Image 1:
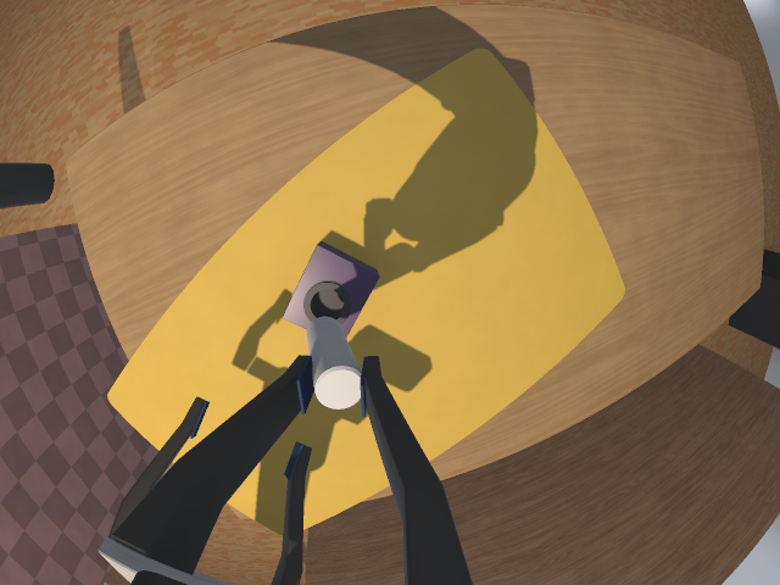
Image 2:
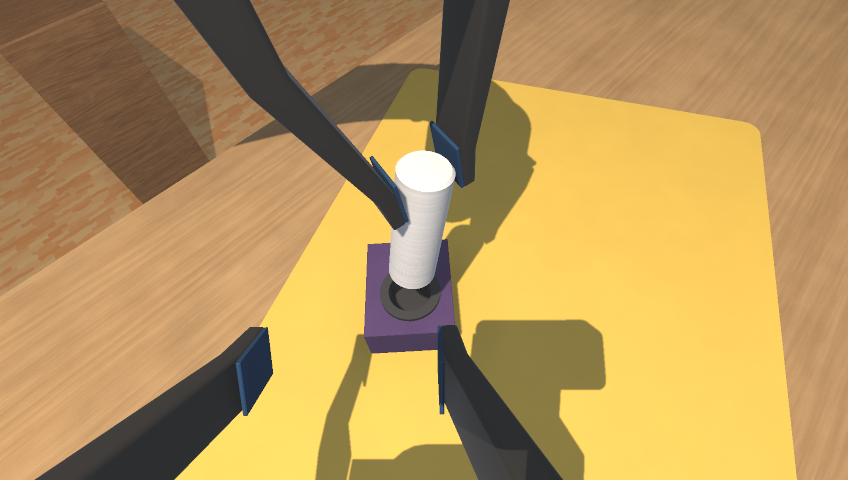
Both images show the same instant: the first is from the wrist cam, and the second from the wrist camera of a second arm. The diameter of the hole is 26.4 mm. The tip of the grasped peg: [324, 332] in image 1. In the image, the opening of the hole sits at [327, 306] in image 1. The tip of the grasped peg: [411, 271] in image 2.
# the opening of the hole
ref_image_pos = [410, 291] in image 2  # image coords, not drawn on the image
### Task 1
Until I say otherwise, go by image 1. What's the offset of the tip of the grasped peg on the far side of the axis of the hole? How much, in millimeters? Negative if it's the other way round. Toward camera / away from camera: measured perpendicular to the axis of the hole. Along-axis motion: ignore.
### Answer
7.4
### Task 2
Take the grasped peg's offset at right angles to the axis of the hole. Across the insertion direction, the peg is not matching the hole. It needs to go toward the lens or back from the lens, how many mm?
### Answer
Toward the lens, 7.4 mm.
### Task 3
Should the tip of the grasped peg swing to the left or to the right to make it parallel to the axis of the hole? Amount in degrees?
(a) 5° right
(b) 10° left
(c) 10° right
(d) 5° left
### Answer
c
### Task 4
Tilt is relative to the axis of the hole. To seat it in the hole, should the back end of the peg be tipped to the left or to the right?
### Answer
left
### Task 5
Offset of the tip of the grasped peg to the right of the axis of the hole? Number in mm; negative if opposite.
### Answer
1.9
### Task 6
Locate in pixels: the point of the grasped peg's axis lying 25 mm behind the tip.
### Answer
[328, 348]
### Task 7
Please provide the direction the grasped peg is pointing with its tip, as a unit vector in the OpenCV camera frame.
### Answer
[-0.29, -0.26, 0.92]
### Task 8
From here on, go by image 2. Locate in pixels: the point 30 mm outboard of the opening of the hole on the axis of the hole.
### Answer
[405, 266]
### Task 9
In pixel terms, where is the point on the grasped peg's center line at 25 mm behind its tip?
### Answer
[415, 241]
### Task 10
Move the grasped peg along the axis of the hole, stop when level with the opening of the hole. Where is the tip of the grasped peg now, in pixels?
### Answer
[416, 300]
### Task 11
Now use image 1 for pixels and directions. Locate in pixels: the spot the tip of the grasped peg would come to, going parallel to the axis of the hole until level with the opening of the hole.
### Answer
[327, 315]
